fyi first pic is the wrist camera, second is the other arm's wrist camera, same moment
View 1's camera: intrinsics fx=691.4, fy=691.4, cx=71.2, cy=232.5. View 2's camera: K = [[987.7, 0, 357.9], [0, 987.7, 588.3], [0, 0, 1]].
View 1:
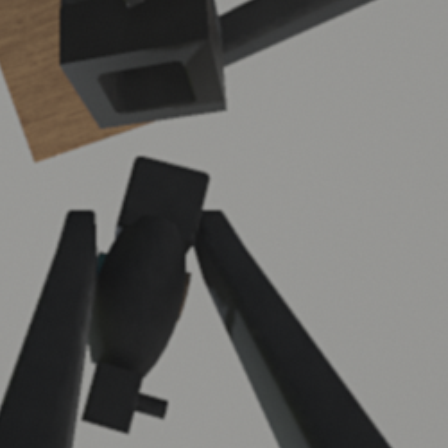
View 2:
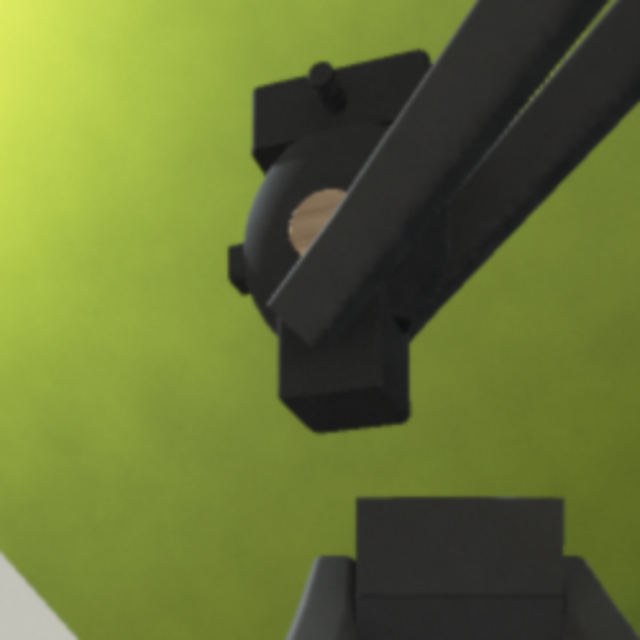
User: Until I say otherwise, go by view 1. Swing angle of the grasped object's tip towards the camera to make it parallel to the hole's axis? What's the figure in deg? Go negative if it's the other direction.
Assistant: -3.5
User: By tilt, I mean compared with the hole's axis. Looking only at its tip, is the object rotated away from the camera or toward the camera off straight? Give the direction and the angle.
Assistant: Toward the camera, 3.5°
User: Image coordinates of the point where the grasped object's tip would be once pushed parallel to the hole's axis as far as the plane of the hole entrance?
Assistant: (167, 122)
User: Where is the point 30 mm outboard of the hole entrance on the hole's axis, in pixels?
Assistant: (152, 212)
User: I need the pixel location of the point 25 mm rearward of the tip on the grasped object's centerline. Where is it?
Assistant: (143, 271)
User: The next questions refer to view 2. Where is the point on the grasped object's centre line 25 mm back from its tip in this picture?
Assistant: (345, 274)
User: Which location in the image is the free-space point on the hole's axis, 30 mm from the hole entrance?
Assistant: (452, 316)
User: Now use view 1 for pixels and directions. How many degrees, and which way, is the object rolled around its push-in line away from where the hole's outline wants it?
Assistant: 17.6° clockwise.
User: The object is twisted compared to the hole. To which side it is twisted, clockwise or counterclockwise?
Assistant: Clockwise
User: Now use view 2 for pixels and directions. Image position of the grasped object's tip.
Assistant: (345, 411)
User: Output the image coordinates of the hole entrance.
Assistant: (450, 497)
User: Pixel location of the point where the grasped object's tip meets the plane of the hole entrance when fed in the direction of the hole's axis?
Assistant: (345, 497)
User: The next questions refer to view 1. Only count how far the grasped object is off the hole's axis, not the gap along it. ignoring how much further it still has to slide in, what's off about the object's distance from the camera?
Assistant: it's too far
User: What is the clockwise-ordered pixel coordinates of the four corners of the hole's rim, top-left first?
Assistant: (97, 75), (182, 61), (195, 102), (118, 113)
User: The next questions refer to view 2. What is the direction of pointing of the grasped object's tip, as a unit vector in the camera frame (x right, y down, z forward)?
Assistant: [0.01, 0.98, -0.19]
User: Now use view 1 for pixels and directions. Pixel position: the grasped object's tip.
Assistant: (169, 175)
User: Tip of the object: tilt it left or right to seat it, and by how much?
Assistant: Left by 16.4°
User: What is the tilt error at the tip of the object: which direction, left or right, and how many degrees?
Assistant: Right, 16.4°
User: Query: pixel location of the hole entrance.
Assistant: (148, 89)
